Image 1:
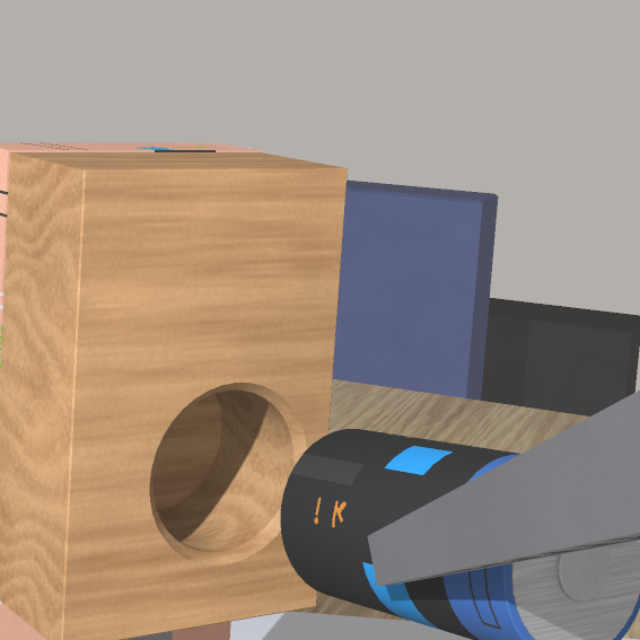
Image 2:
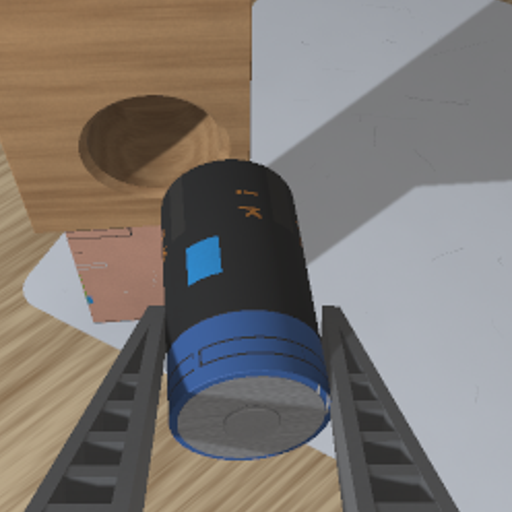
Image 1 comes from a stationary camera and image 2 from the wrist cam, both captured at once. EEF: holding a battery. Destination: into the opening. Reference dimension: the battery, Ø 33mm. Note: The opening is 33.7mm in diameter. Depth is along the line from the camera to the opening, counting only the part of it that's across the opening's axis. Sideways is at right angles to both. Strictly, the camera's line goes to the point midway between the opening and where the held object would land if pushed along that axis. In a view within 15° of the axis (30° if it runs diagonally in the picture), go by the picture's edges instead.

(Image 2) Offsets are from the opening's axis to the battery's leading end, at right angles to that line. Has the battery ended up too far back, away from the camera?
Yes

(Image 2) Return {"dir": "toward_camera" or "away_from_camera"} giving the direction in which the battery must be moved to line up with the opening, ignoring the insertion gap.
{"dir": "toward_camera"}

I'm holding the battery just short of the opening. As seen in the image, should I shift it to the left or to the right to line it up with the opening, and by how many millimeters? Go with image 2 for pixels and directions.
To the left, 17 mm

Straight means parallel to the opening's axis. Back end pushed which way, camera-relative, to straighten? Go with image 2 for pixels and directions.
Away from the camera.

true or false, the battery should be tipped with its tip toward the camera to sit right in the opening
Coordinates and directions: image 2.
true
